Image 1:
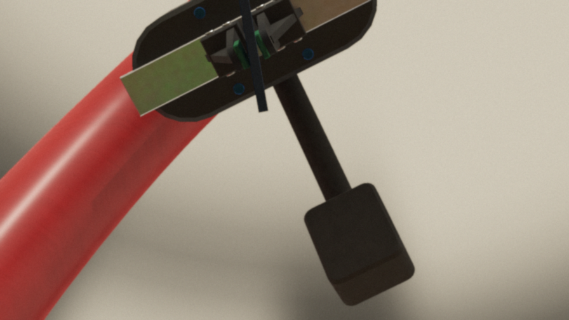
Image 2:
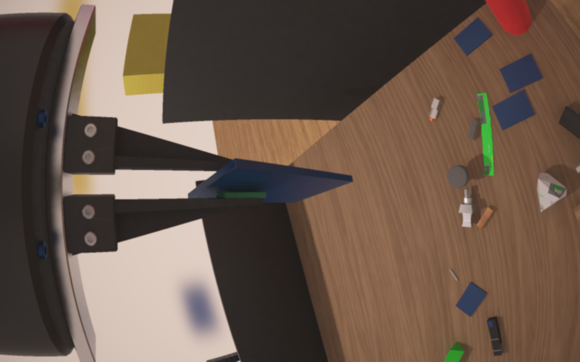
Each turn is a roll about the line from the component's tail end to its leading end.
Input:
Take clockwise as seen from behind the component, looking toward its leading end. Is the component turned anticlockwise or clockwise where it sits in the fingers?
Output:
Anticlockwise

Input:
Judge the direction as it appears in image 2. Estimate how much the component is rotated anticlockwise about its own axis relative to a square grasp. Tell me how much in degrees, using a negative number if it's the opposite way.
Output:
17

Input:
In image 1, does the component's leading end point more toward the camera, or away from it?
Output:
Toward

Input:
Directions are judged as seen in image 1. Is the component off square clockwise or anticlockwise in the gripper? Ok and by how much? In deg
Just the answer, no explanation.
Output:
Clockwise, 17°

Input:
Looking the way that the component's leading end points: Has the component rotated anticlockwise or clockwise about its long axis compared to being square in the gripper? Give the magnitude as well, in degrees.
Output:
Anticlockwise, 17°
